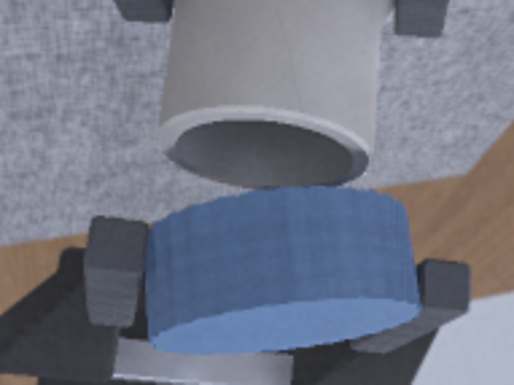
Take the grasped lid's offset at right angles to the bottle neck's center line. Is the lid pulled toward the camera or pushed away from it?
pushed

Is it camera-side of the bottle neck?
No.

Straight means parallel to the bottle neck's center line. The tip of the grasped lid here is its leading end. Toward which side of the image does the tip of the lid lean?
Left

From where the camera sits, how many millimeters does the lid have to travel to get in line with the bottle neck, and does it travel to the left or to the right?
2.5 mm, to the left

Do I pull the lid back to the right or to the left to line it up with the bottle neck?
left

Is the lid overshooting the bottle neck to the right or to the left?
right
